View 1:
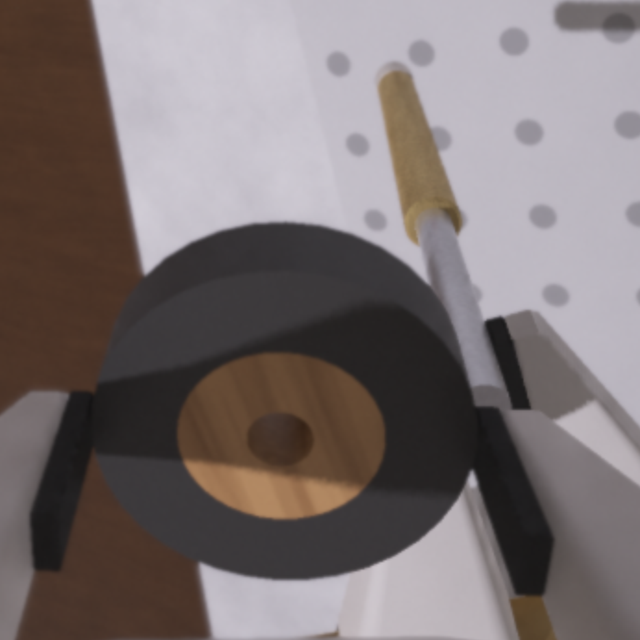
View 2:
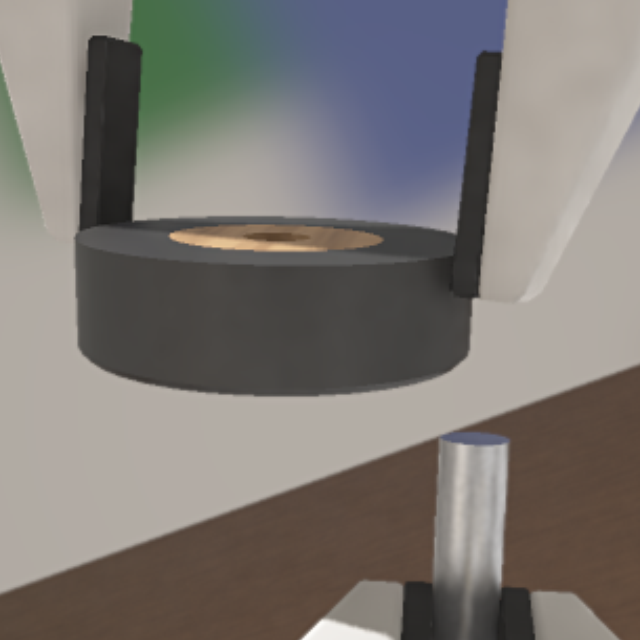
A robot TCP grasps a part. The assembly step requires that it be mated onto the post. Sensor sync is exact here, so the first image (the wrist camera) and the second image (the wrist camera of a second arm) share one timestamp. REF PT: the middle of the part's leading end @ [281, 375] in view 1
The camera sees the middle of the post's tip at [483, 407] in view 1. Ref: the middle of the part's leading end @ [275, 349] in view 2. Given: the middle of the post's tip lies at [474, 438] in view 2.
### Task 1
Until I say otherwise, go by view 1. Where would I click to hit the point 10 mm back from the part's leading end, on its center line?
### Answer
[280, 435]
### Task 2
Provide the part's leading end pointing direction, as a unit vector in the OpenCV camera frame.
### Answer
[0.10, -0.47, 0.88]
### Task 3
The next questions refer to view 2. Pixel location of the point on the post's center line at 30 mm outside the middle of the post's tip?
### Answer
[495, 62]
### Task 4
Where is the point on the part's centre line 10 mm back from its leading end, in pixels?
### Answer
[276, 243]
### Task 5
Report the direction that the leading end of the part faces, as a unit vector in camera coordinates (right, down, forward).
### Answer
[-0.02, 0.96, 0.27]
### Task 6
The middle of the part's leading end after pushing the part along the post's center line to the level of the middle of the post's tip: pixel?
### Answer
[273, 403]
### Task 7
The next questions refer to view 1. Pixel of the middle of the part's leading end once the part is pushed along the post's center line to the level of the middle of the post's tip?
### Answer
[283, 351]
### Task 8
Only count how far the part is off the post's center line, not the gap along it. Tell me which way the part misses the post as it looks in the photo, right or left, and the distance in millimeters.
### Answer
Left, 20.6 millimeters
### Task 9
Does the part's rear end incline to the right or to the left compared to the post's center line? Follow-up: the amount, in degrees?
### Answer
Right, 1 degree
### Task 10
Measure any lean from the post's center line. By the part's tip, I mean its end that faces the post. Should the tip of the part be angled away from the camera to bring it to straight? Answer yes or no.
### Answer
yes
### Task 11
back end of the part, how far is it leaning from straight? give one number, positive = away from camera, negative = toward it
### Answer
+6°
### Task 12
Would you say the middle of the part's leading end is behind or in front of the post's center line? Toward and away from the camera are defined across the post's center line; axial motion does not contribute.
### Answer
In front
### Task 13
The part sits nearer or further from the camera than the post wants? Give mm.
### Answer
Nearer, 8.7 mm.
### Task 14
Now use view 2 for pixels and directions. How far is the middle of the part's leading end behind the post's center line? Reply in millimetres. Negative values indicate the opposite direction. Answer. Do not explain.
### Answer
+13.5
